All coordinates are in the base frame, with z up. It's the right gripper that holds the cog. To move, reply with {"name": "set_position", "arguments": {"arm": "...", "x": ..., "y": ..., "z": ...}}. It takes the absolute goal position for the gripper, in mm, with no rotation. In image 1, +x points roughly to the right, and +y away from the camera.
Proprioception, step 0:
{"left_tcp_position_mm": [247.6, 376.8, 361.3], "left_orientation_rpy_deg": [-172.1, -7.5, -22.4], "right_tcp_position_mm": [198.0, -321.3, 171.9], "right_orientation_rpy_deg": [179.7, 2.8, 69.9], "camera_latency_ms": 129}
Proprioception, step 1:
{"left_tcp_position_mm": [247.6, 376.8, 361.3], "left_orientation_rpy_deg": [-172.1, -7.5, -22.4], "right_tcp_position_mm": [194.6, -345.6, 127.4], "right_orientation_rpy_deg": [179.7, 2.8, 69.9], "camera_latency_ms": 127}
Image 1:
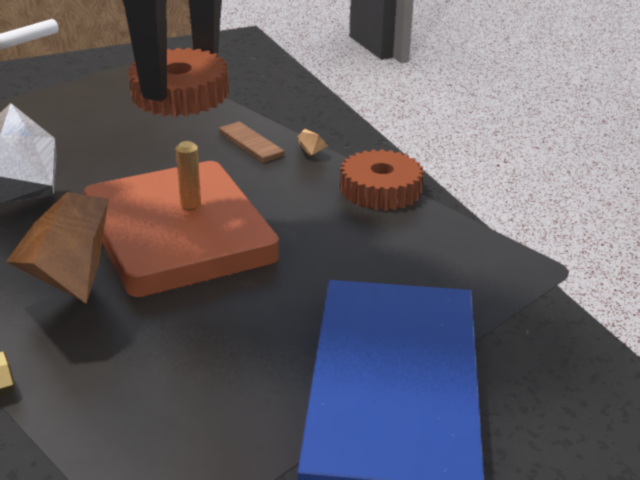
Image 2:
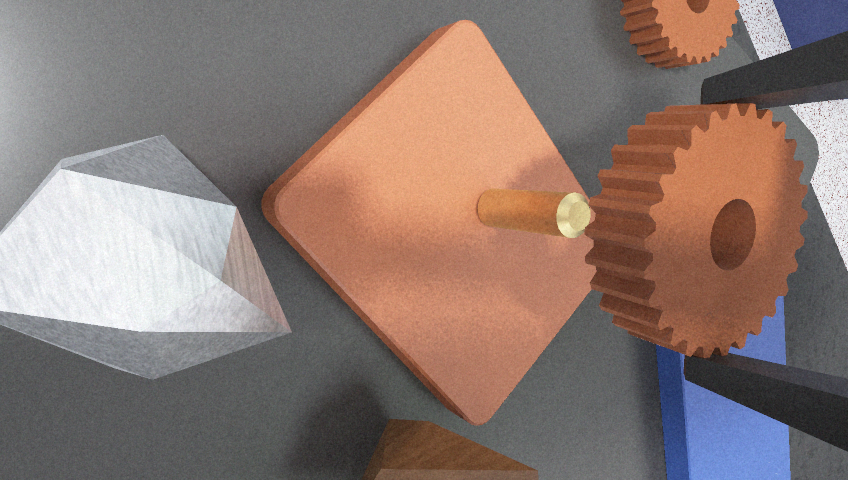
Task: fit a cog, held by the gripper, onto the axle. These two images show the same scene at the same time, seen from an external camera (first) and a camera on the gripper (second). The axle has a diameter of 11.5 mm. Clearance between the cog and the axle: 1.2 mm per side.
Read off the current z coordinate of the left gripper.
361.3
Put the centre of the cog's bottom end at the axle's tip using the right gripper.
{"name": "set_position", "arguments": {"arm": "right", "x": 195.7, "y": -346.1, "z": 99.2}}
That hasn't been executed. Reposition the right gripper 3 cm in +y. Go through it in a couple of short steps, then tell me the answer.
Now at [194.6, -345.6, 127.4]
Move by [0.0, 30.0, 0.0]
x: 194.6 + 0.0 = 194.6
y: -345.6 + 30.0 = -315.6
z: 127.4 + 0.0 = 127.4
Answer: {"name": "set_position", "arguments": {"arm": "right", "x": 194.6, "y": -315.6, "z": 127.4}}
